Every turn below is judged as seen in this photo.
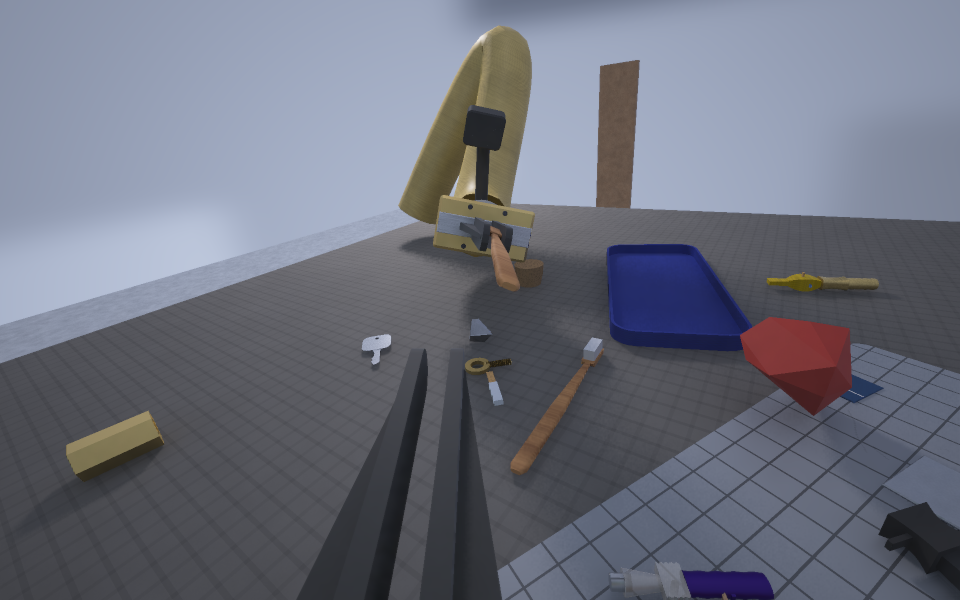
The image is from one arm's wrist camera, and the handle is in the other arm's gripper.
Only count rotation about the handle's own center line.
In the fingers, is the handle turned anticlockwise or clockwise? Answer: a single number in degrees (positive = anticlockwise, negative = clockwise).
-12
